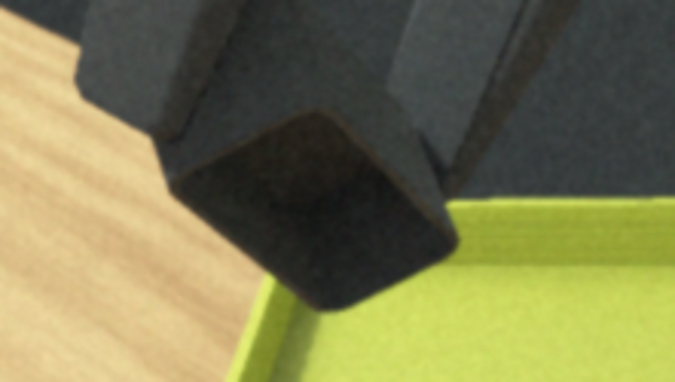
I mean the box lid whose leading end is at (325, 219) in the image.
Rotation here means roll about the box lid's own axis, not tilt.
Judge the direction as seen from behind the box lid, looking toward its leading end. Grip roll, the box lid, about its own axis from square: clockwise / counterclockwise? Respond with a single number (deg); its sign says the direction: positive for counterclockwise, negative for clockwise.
+17

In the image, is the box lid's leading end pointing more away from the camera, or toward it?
Toward

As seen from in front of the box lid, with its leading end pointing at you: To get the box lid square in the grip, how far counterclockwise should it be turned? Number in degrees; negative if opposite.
+17
